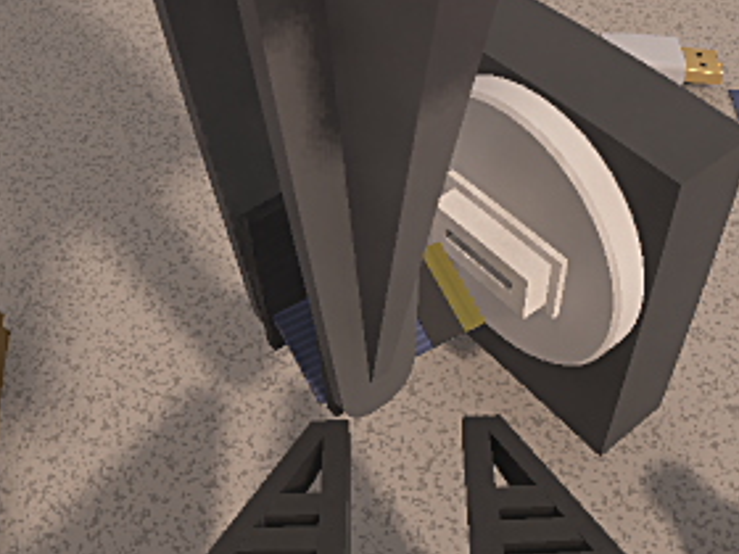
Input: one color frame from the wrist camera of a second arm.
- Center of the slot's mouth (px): (476, 259)
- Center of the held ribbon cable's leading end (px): (460, 282)
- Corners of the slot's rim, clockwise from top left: (445, 228), (510, 282), (509, 292), (445, 237)
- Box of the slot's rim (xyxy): [445, 228, 510, 292]
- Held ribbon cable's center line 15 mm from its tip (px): (381, 319)
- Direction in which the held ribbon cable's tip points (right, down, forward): [0.79, -0.40, 0.46]
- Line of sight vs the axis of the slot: 62°
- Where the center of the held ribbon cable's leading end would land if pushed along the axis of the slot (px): (491, 262)
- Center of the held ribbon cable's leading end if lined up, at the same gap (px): (446, 278)

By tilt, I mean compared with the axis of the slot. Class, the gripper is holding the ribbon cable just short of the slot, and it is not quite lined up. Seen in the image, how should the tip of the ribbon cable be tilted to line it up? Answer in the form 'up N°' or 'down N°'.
up 7°

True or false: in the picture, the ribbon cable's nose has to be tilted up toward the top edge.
True

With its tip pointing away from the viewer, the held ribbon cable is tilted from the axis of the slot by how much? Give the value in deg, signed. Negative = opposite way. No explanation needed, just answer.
7

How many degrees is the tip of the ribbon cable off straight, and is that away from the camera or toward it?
7°, away from the camera

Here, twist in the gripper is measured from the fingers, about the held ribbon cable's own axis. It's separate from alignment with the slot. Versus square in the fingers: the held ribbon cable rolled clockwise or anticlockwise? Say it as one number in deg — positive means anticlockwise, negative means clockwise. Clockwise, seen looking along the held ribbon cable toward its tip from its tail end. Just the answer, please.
-28

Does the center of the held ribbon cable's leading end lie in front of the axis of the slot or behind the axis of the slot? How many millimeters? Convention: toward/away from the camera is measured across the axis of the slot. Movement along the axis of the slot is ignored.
3.4 mm in front

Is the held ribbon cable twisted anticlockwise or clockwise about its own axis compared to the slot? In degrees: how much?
28° clockwise

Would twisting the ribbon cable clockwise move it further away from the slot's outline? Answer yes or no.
Yes

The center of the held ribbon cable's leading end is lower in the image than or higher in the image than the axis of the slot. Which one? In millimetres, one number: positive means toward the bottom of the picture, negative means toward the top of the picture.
1.7

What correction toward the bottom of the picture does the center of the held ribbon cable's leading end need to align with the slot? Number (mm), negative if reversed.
-1.7
